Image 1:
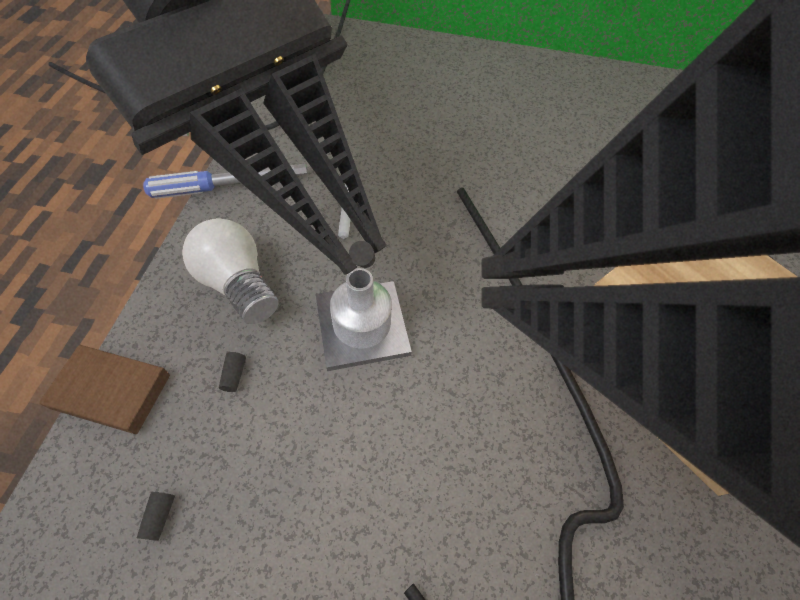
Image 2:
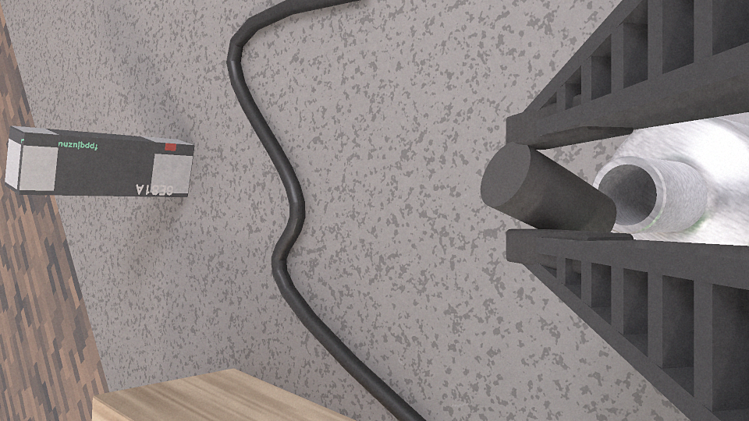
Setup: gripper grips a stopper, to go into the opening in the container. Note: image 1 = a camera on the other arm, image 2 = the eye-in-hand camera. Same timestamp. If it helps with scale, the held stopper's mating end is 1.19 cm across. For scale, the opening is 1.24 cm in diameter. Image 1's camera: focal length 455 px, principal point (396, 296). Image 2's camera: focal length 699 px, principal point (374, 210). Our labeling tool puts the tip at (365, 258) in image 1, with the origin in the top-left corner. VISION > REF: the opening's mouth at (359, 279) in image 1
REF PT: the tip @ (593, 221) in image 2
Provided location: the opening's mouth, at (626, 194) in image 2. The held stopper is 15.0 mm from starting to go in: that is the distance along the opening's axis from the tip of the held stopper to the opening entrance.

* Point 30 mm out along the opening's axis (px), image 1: (358, 247)
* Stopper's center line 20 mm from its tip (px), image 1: (361, 253)
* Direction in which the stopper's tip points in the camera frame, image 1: [0.03, 0.03, 1.00]
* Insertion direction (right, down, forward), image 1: [-0.04, 0.51, 0.86]
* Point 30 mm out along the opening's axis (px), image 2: (549, 192)
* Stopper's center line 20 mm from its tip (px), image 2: (513, 178)
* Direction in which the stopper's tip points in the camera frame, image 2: [0.83, 0.39, 0.41]
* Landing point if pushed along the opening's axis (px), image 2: (628, 220)
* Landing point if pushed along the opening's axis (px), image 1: (366, 273)

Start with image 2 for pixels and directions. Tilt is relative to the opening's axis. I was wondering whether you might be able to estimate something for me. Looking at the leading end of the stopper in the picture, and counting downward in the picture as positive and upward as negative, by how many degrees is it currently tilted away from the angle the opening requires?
+23°

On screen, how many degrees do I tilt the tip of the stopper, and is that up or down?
23°, up

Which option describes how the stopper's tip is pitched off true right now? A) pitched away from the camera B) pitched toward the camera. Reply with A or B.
B

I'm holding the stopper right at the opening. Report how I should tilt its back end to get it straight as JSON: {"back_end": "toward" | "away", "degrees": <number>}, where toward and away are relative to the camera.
{"back_end": "toward", "degrees": 20}

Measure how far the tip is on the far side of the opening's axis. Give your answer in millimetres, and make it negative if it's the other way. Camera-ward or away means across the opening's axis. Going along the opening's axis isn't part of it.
-1

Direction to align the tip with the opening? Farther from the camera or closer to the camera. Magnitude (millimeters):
Farther, 1 mm
